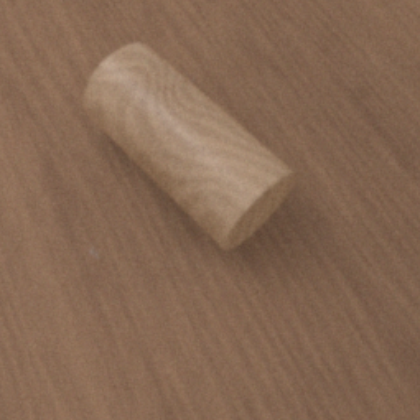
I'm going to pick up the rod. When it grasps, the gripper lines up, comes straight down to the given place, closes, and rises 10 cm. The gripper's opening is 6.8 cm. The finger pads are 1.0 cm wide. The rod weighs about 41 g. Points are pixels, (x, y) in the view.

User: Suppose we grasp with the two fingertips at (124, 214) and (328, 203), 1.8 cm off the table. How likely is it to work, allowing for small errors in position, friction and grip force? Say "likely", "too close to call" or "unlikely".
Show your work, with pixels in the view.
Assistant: Way in: clear.
The fingers overlap it by 1.6 cm from their tips.
They meet a corner or a slope.
That's too steep for friction to hold.
Answer: unlikely
